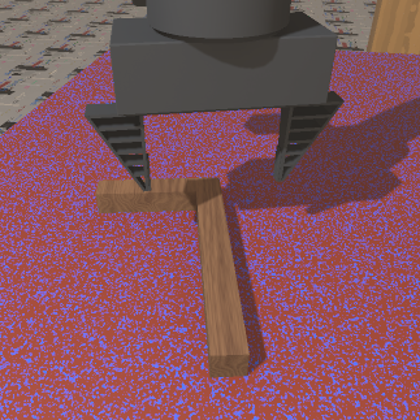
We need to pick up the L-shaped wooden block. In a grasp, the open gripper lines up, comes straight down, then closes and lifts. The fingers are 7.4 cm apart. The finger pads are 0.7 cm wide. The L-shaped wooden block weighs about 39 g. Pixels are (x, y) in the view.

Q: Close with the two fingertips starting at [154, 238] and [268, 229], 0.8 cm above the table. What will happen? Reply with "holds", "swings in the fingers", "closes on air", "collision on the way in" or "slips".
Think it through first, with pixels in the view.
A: Way in: clear.
The fingers overlap it by 0.8 cm from their tips.
Width at the pads: 1.7 cm
Once gripped, the pads press on it head-on.
Weight: about 39 g
Center of mass: [190, 233], 1.4 cm horizontally from the middle of where it's gripped
The pads can hold that.
Answer: holds
